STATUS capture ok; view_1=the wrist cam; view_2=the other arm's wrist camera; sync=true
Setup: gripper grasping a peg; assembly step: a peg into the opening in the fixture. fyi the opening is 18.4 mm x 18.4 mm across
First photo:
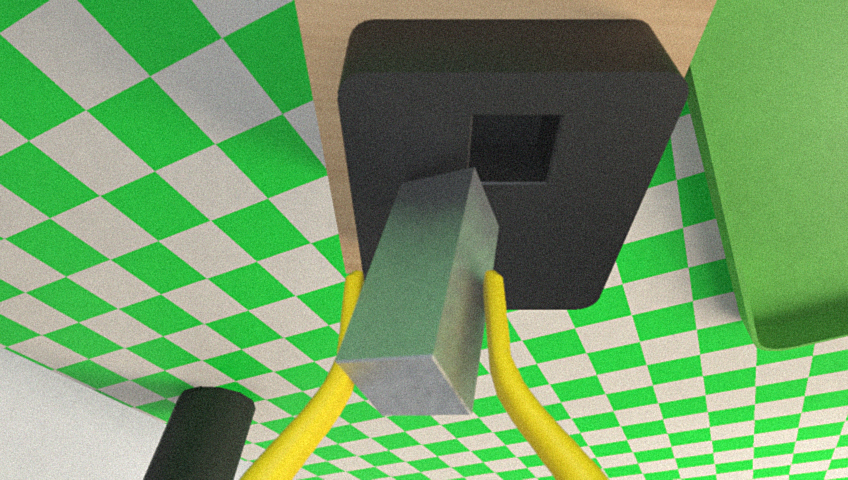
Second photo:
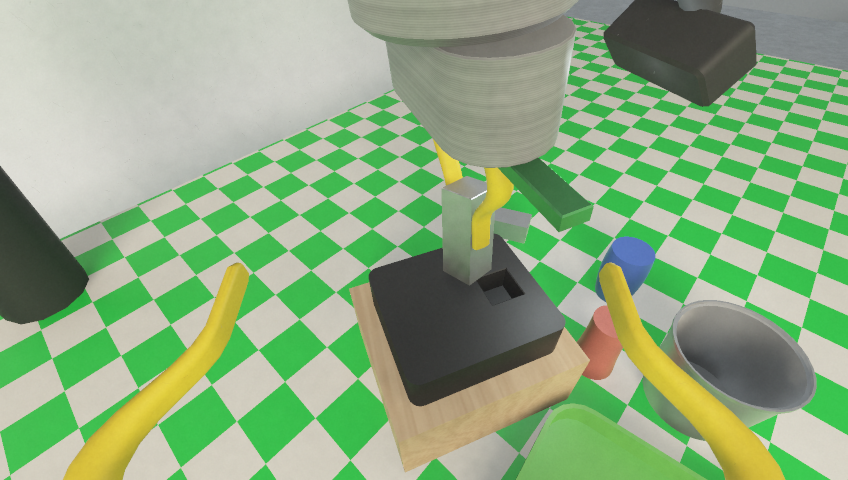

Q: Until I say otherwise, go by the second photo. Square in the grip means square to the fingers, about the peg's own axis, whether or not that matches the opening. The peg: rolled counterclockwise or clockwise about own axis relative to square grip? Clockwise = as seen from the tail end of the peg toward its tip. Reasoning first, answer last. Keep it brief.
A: Across its tip, its midline runs from (454, 263) to (480, 277)
Square in the fingers, that would run from (459, 261) to (475, 280)
So it's rolled about 23° counterclockwise
So: Counterclockwise
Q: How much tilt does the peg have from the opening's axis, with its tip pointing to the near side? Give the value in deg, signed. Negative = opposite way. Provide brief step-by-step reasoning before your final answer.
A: Tip at (467, 270)
30 mm back along its center line: (468, 221)
If it were straight, that would be at (470, 229)
The difference has a component of 8.3 px to the far side
At about 1.42 px/mm, that's 8.3 / 1.42 = 5.8 mm
Its tail end leans asin(5.8 / 30) = 11° that way, so its tip points to the near side
So: 11
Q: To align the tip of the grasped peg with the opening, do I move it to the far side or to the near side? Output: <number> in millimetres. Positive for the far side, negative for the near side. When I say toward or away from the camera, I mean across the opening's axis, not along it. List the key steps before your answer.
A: The second photo: tip at (467, 270), opening at (499, 285)
The first photo: tip at (451, 204), opening at (511, 151)
Let g be the gap along the axis, d the offset away from the second photo's camera, and s the offset to the right in the second photo
s ≈ -17.6 mm
In the second photo it looks 4.4 mm out along the axis: 0.63 g + 0.77 d + 0.05 s = 4.4
In the first photo it looks 9.0 mm out along the axis: 0.63 g - 0.59 d - 0.51 s = 9.0
Solving: g = 3.7 mm, d = 3.9 mm
So: -3.9
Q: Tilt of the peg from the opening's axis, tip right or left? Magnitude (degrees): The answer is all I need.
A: Right, 4°
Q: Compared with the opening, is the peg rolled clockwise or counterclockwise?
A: Counterclockwise
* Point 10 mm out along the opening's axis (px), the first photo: (517, 181)
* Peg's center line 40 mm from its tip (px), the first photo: (415, 346)
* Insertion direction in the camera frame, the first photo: [0.00, -0.74, 0.67]
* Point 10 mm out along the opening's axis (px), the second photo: (501, 273)
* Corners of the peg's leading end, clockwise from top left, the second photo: (443, 271), (465, 256), (491, 269), (469, 286)
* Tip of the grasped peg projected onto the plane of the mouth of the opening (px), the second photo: (466, 275)
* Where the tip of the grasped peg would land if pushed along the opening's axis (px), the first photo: (450, 193)
